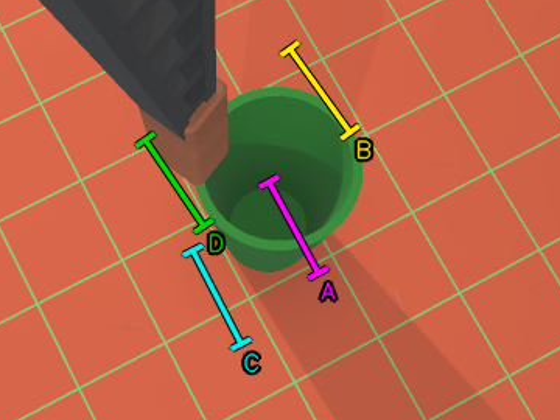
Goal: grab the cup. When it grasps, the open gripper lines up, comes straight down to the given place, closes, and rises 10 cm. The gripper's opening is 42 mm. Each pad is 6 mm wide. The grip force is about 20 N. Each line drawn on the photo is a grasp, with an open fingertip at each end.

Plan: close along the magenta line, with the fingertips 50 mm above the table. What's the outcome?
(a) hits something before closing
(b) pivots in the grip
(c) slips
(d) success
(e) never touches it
d
